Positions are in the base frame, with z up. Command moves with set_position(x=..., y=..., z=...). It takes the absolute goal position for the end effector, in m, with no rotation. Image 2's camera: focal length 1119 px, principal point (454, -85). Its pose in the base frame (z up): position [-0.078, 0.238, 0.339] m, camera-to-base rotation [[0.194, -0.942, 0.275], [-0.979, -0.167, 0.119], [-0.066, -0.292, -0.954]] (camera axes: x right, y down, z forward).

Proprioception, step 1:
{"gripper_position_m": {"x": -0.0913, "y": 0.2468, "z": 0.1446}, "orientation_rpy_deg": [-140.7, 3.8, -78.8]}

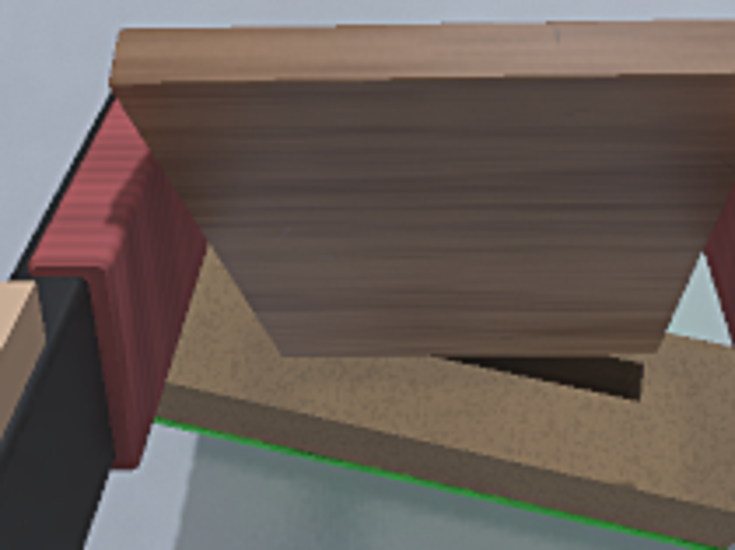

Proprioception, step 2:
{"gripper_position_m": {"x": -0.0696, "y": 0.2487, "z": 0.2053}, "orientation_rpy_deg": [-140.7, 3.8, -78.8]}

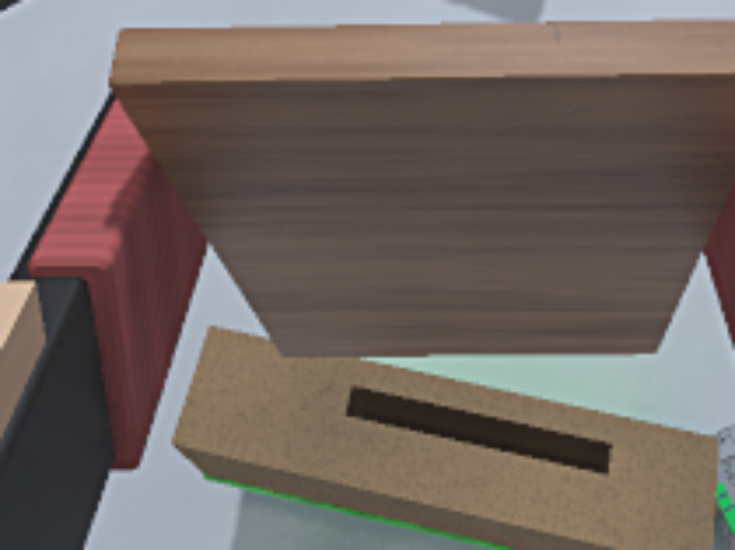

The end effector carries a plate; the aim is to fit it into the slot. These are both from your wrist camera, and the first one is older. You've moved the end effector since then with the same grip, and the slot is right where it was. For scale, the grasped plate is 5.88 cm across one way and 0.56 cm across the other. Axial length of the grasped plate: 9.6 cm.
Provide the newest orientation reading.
[-140.7, 3.8, -78.8]
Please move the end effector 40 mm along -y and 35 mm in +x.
set_position(x=-0.0346, y=0.2087, z=0.2053)
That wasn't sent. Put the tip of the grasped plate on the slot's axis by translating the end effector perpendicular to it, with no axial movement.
set_position(x=-0.0667, y=0.2465, z=0.2043)
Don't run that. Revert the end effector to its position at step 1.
set_position(x=-0.0913, y=0.2468, z=0.1446)
